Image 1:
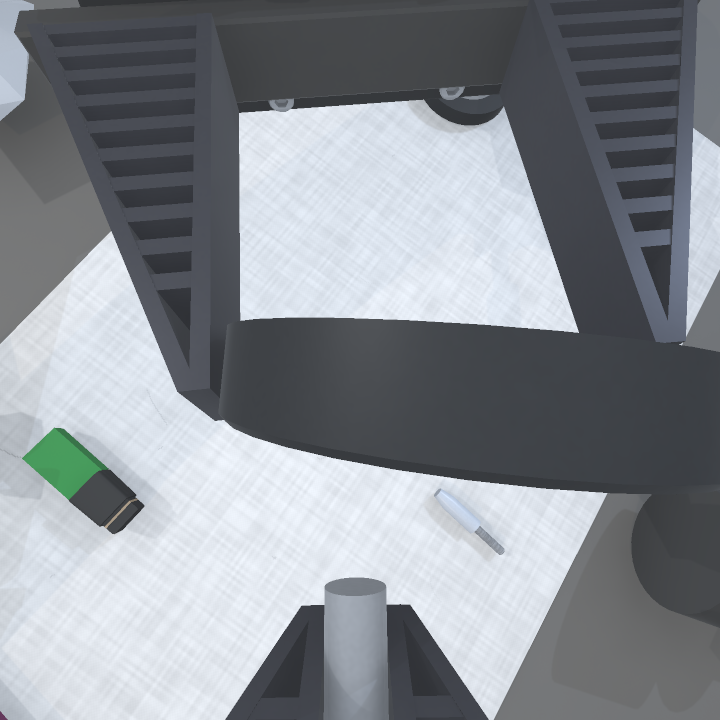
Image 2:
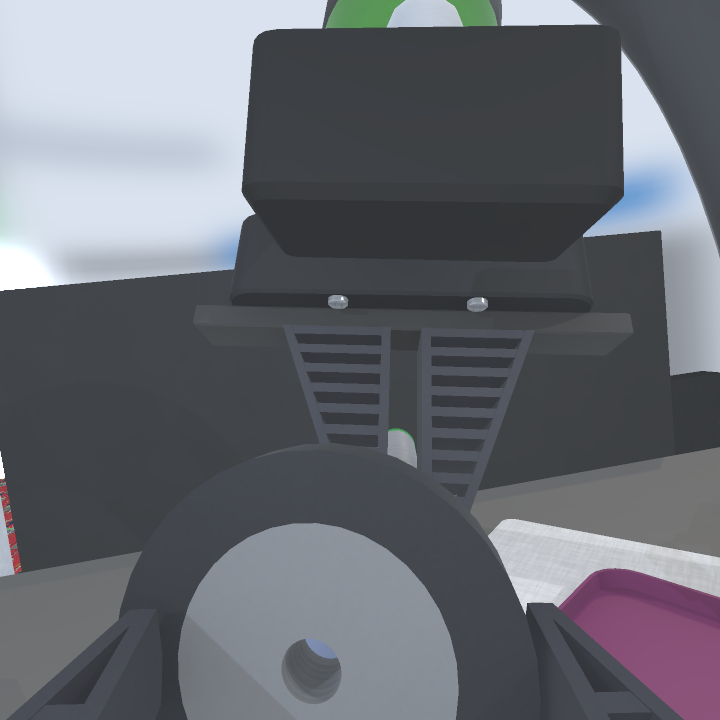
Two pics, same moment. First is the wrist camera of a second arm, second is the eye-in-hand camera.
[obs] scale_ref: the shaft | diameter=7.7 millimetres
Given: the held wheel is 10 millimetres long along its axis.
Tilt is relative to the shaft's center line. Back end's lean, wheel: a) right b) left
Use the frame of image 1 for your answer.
a
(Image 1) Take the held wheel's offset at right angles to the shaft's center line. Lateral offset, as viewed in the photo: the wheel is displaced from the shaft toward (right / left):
Right
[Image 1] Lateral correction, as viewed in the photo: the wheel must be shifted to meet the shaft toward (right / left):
Left
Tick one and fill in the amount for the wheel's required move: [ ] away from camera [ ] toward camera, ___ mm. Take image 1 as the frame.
Away from camera, 1.9 mm
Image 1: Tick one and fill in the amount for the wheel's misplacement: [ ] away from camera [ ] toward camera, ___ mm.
Toward camera, 1.9 mm
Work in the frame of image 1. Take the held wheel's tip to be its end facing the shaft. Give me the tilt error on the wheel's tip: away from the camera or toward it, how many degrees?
Away from the camera, 9°
